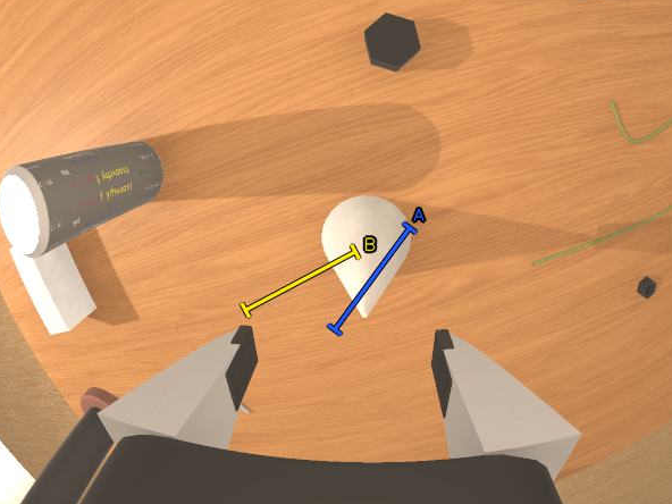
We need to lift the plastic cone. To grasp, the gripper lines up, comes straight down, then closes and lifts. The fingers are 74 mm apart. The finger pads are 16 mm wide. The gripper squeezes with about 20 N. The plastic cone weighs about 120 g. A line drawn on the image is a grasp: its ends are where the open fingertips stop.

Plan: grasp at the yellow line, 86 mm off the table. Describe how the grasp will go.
The fingers miss it, and close on air.
